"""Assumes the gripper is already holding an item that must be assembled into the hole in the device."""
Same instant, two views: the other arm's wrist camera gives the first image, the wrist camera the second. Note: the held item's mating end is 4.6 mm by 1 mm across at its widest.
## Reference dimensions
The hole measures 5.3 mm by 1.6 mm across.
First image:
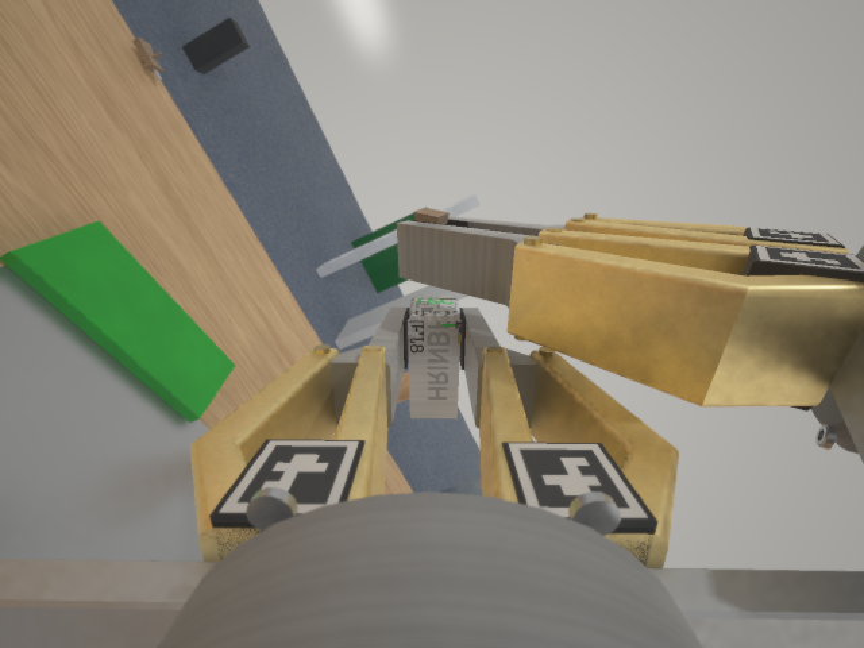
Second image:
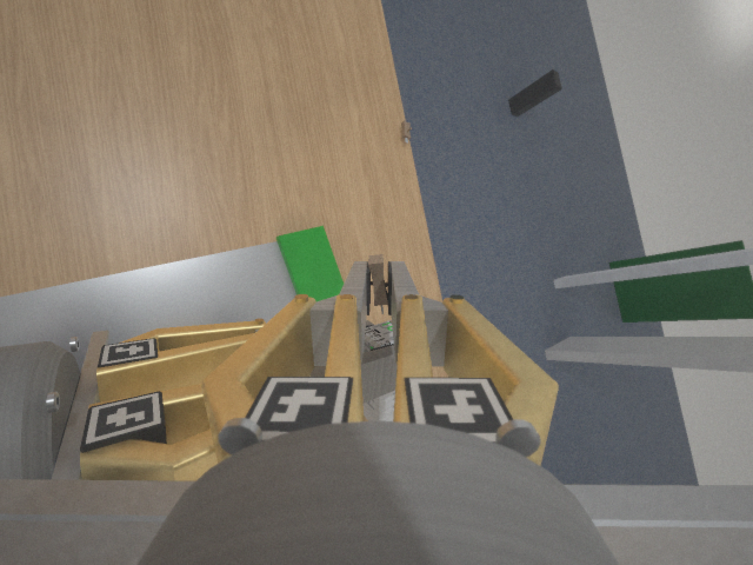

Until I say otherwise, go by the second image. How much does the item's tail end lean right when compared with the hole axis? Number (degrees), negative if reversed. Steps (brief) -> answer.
Tip at (382, 311)
20 mm back along its center line: (378, 277)
If it were straight, that would be at (383, 276)
The difference has a component of 5.0 px left
At about 1.98 px/mm, that's 5.0 / 1.98 = 2.5 mm
Its tail end leans asin(2.5 / 20) = 7° that way, so its tip points right
So: -7

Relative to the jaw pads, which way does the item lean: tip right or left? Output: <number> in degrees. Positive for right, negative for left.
7

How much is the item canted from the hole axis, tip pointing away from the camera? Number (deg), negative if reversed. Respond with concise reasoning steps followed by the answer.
If it were straight, the item would be seen about 65° from end-on
It's seen about 60° from end-on
Its tail end leans 65 - 60 = 5° closer to the camera, so its tip points farther from the camera
So: 5
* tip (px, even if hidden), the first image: (431, 282)
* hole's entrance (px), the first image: (427, 309)
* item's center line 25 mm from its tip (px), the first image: (431, 225)
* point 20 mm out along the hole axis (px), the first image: (427, 264)
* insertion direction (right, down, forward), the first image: [-0.01, 0.91, 0.42]
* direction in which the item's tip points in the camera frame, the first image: [0.00, 0.83, 0.56]
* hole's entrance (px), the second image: (376, 331)
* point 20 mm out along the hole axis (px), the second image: (377, 296)
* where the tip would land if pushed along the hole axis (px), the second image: (382, 330)
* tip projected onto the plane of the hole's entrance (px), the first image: (431, 307)

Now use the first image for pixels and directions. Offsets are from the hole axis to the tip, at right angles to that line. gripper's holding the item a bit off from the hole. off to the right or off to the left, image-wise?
to the right

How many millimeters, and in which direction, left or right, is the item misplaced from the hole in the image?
1.7 mm, right
